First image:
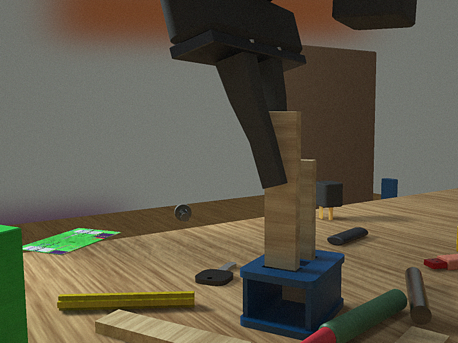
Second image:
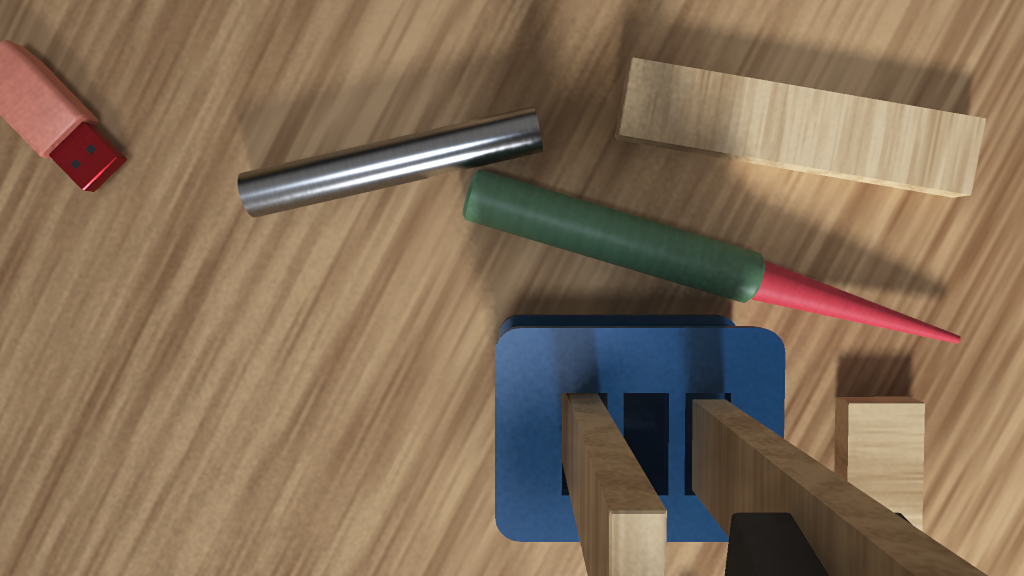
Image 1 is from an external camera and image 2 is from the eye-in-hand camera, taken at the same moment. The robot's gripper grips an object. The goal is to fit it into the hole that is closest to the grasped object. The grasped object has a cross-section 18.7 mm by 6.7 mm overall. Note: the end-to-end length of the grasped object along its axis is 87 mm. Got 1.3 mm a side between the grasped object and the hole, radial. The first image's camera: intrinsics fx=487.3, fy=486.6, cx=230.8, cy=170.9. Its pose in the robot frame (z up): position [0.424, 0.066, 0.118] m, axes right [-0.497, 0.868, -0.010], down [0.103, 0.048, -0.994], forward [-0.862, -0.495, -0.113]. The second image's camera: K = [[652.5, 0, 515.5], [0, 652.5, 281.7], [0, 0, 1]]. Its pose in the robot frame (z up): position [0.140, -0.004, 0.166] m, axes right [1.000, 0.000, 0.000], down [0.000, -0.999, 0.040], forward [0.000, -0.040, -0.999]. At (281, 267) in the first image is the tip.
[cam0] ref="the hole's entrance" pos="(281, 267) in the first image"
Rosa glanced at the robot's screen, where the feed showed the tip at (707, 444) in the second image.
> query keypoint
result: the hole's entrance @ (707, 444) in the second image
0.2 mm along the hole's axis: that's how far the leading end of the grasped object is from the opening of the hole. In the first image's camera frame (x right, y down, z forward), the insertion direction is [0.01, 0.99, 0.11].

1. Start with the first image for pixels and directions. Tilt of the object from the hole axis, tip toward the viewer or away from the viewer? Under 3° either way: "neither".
neither
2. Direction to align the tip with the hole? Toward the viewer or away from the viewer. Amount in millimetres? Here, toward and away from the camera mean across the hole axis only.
Away, 0.1 mm
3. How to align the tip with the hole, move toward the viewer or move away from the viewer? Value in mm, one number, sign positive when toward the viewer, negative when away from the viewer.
-0.1
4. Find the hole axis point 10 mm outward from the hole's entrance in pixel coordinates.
(281, 250)
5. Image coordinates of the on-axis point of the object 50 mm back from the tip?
(282, 179)
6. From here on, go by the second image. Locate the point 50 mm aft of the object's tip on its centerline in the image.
(821, 553)
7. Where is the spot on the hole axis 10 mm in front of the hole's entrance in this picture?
(722, 459)
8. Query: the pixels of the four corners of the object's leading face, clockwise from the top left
(692, 399), (724, 399), (723, 488), (691, 488)
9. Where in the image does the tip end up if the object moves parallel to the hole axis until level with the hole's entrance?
(707, 443)
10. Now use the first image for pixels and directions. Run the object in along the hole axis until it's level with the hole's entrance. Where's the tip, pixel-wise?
(281, 267)
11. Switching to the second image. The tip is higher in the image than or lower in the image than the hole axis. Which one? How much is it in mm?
Higher, 0.1 mm
